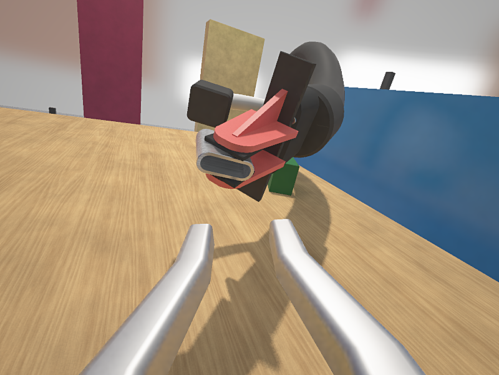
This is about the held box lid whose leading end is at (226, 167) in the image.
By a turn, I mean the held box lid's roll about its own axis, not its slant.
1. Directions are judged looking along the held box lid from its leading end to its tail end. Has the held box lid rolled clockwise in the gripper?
Yes
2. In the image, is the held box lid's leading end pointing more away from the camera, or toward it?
Toward
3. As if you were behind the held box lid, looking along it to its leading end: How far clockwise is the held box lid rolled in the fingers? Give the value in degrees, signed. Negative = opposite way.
-6
